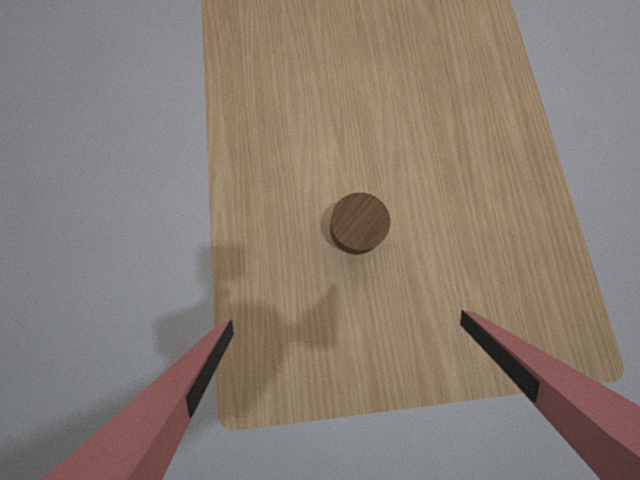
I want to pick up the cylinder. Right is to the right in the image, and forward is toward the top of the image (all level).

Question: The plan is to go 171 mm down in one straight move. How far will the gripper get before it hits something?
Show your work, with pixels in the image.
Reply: Path of the gripper's tip: (347, 322) to (330, 304)
Height above the table: 148 mm to -23 mm
After 147 mm, a finger hits the table at (282, 310).
Answer: About 147 mm
